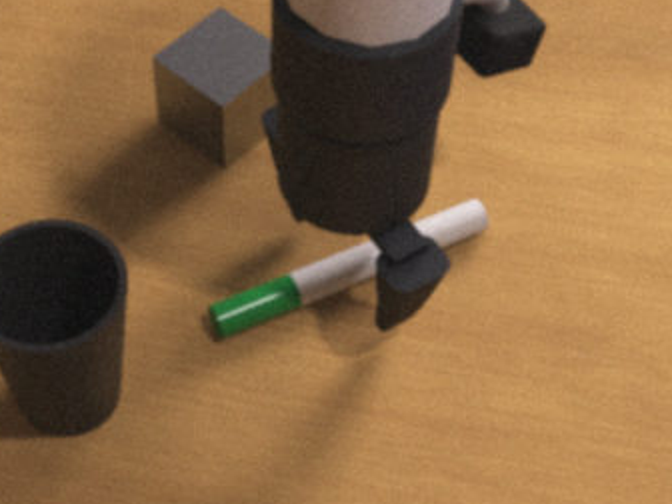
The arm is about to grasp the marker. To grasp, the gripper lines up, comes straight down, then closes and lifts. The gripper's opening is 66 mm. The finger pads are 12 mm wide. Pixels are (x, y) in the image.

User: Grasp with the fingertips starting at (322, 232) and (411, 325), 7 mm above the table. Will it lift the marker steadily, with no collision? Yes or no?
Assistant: Yes
